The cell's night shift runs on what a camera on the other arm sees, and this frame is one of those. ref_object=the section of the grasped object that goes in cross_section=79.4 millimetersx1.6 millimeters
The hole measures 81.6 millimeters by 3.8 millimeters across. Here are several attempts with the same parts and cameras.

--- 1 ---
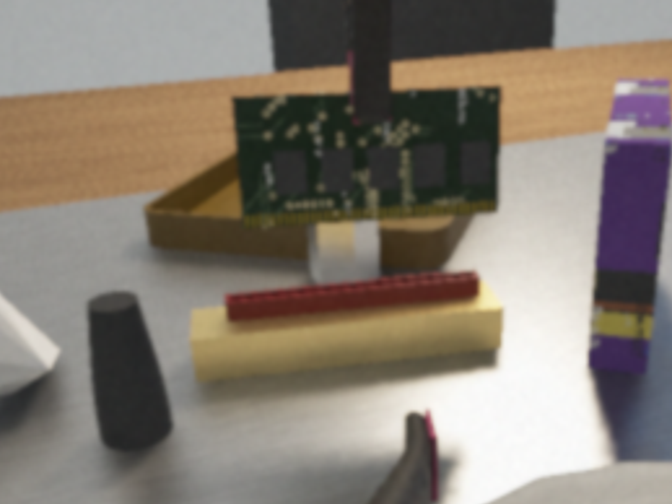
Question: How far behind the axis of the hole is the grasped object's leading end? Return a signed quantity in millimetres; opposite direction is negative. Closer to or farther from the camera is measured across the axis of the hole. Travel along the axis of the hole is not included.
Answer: -8.2

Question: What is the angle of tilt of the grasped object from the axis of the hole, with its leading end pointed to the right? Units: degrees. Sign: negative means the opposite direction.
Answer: -1

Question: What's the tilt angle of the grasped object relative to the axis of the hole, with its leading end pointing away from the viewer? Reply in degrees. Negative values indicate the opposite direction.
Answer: -5
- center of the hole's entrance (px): (354, 285)
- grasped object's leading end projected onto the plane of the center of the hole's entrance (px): (375, 294)

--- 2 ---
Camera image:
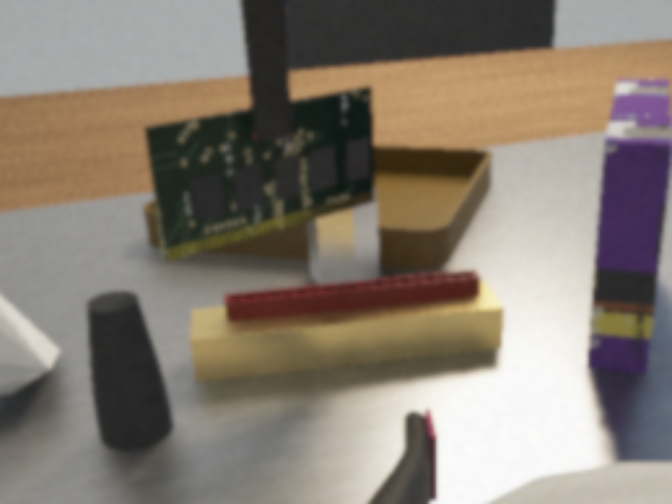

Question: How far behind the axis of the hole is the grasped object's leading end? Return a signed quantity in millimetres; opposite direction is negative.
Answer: -1.7

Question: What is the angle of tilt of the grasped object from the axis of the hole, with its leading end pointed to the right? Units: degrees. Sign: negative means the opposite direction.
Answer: -1

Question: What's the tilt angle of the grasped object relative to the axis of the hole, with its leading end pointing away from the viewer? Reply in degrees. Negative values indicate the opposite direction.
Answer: 0
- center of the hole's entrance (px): (354, 285)
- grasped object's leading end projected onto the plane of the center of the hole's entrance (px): (284, 292)

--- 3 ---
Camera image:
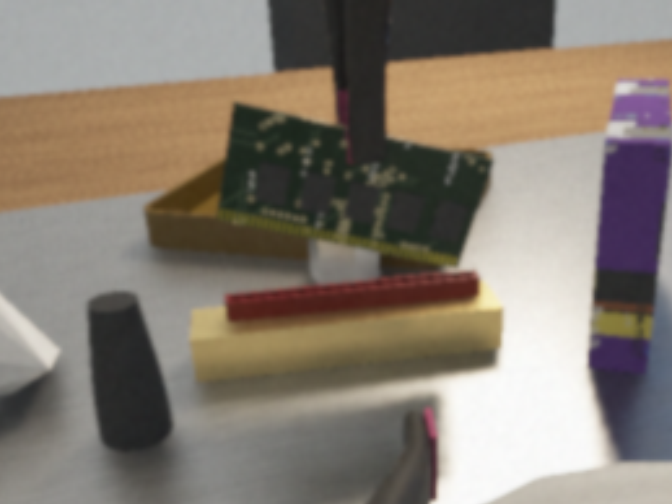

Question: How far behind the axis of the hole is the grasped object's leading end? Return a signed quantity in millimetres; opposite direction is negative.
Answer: -0.6

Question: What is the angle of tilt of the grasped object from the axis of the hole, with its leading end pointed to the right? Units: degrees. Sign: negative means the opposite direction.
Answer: -15

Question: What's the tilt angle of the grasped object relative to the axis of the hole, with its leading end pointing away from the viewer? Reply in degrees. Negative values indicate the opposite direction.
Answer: 9
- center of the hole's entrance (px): (354, 285)
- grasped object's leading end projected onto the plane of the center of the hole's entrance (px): (342, 287)

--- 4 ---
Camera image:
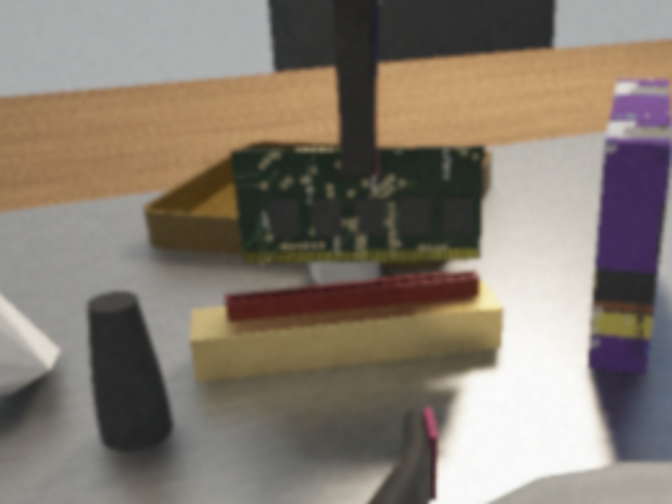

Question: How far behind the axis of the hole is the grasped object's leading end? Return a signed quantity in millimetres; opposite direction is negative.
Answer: 5.7

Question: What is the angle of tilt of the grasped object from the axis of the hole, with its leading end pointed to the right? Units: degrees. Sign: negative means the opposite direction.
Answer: 0

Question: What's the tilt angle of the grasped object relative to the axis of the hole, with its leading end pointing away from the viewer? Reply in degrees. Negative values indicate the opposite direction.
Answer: 3
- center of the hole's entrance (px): (354, 285)
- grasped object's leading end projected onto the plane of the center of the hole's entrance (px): (362, 278)

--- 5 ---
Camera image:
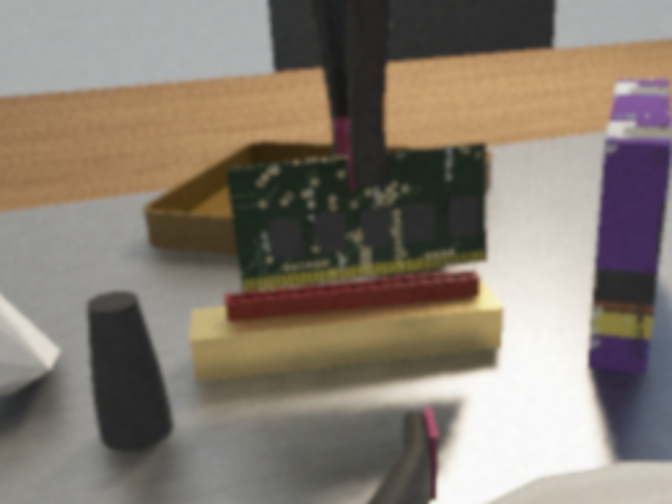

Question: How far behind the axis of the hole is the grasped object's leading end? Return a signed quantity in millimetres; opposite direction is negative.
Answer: -7.5

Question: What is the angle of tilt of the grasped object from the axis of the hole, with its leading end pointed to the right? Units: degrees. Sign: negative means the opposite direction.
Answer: 2

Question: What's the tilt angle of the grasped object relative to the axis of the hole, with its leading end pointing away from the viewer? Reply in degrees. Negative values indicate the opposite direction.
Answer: -2
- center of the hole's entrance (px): (354, 285)
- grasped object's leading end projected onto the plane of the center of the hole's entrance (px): (367, 294)

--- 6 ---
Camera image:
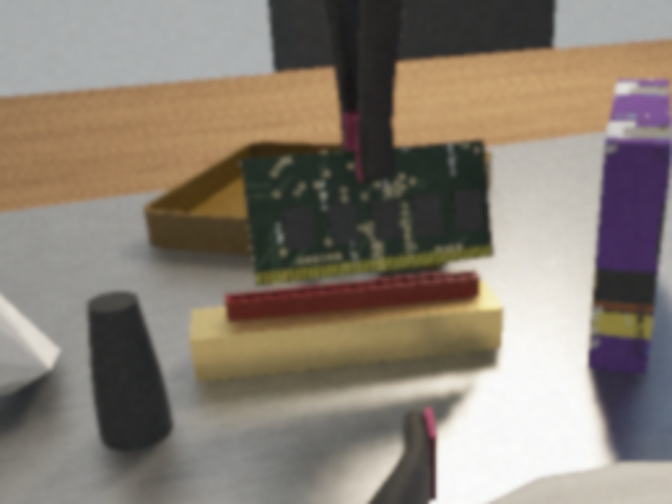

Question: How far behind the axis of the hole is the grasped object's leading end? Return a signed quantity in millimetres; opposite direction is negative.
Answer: -6.3

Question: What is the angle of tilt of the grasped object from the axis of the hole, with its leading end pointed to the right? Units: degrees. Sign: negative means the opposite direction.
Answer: 4

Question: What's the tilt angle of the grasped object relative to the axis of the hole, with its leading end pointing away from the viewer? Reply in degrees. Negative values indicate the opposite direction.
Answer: -19
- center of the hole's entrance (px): (354, 285)
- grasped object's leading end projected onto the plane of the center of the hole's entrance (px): (379, 292)

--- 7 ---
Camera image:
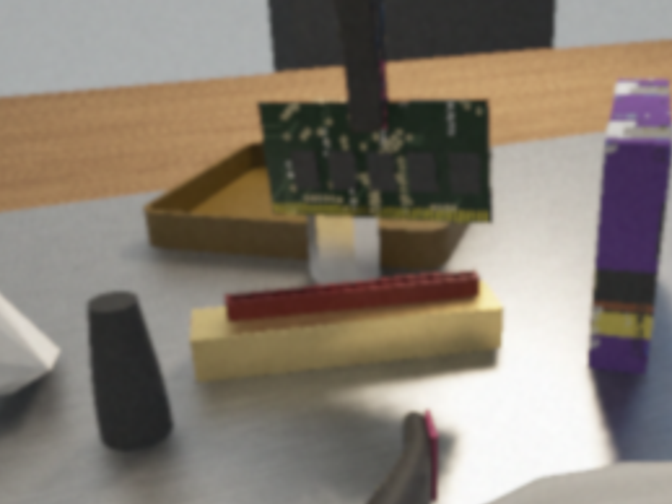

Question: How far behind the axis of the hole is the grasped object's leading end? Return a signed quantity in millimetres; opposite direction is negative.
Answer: 12.2

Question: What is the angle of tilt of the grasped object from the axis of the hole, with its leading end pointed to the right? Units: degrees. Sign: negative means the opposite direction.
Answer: 3

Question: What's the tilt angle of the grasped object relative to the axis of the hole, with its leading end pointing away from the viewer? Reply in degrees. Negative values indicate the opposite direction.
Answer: -1
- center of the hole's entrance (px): (354, 285)
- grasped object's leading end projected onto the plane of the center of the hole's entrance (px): (379, 270)

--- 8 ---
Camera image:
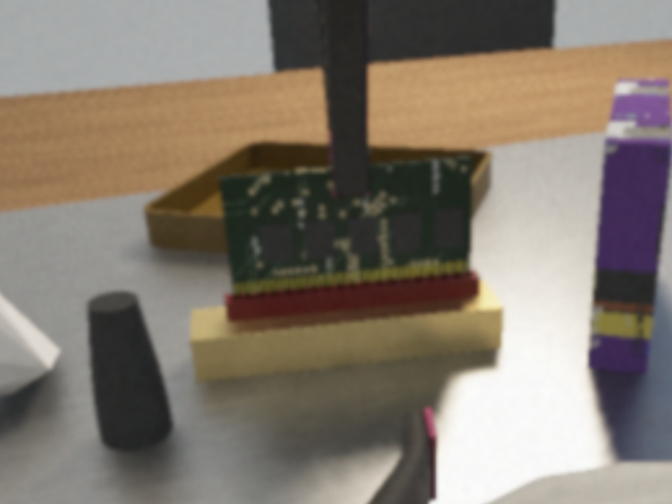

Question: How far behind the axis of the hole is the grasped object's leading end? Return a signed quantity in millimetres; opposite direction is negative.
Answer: 0.0

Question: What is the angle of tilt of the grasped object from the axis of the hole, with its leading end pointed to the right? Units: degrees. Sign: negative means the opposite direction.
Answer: 0

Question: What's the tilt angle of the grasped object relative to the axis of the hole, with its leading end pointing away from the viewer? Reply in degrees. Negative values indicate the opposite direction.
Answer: 0
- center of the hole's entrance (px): (354, 285)
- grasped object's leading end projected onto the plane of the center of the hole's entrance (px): (354, 285)
